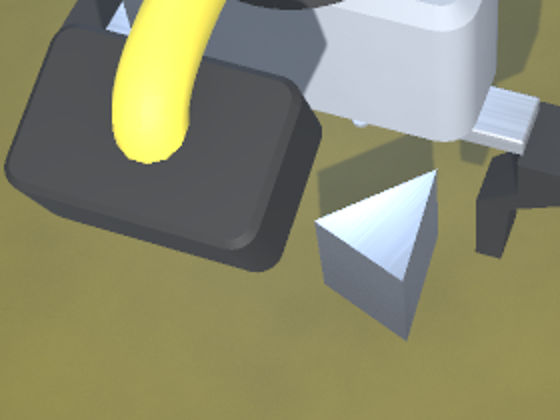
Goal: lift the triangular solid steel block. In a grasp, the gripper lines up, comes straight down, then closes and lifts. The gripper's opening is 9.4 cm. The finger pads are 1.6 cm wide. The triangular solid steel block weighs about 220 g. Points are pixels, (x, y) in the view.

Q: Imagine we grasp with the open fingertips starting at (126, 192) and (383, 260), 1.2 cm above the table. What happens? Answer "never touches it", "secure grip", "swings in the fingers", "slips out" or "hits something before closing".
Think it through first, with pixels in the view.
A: Way in: a finger hits the triangular solid steel block at (388, 196).
Answer: hits something before closing
